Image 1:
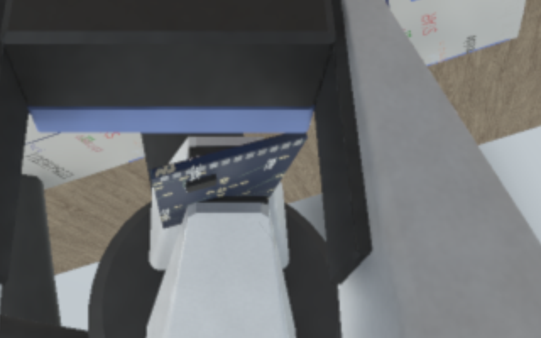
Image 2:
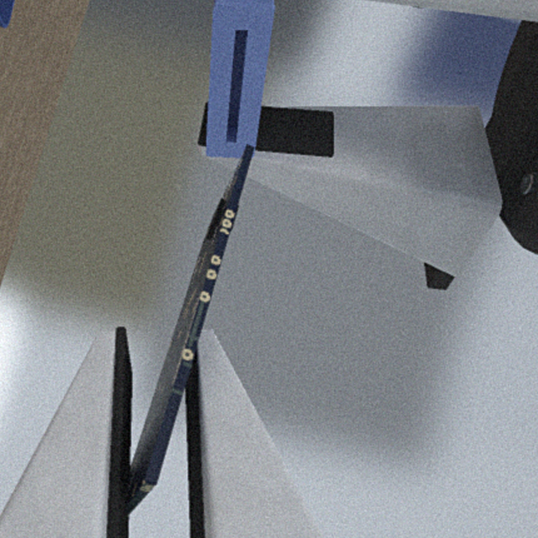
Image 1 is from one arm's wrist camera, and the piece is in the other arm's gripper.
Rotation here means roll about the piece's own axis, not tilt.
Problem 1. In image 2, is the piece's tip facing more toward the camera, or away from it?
Away

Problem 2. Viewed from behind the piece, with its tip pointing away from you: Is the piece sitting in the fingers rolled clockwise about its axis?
Yes

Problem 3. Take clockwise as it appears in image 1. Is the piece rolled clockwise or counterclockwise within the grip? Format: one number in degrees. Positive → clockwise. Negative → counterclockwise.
-15

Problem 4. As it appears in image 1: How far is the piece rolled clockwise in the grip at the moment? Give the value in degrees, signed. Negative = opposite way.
-15
